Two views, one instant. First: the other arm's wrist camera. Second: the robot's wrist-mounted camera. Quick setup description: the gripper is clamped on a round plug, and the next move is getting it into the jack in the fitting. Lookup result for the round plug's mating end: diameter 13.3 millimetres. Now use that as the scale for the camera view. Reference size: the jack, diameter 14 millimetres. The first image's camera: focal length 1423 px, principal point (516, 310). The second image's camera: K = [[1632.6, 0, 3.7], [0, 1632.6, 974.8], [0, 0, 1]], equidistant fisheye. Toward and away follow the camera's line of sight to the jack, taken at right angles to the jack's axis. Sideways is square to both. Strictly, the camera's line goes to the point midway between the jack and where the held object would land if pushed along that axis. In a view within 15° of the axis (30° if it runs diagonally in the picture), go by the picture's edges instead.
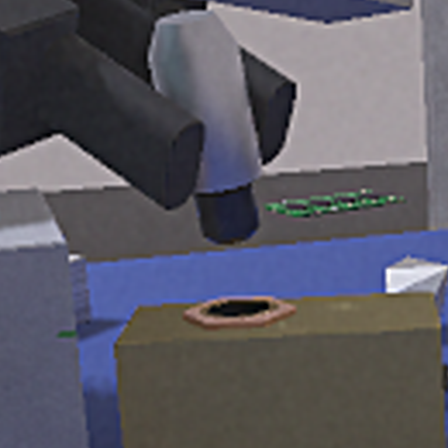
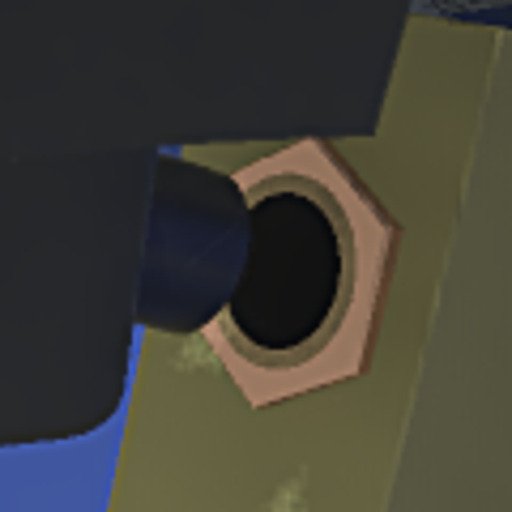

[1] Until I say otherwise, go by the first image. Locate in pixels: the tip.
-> (233, 237)
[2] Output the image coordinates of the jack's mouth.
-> (239, 308)
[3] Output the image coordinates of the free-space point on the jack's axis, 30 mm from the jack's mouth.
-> (229, 174)
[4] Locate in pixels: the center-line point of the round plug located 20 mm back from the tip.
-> (215, 152)
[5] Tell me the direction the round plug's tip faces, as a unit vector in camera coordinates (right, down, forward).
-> [0.12, 0.91, 0.40]
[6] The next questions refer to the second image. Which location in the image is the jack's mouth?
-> (280, 271)
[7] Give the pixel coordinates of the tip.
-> (214, 258)
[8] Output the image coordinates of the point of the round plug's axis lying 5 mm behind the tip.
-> (162, 242)
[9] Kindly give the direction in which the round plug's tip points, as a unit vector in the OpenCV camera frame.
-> [0.86, 0.00, 0.52]
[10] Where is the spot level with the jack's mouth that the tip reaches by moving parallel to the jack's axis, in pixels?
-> (343, 280)
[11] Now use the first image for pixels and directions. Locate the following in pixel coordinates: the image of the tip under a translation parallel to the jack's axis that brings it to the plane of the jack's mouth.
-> (238, 301)
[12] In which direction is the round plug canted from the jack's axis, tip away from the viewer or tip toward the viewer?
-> Away
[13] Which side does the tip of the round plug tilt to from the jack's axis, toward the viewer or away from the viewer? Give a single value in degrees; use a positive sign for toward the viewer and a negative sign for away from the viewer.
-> -8
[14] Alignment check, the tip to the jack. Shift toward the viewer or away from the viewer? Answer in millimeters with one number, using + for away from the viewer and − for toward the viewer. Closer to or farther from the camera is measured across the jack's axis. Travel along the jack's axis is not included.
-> -7.4
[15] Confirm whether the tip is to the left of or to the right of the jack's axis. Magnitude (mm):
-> 0.2 mm left
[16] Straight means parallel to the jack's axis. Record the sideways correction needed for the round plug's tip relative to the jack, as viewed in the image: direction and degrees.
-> Left, 7°
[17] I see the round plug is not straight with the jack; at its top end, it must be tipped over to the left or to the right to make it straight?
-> It must be tipped to the right.
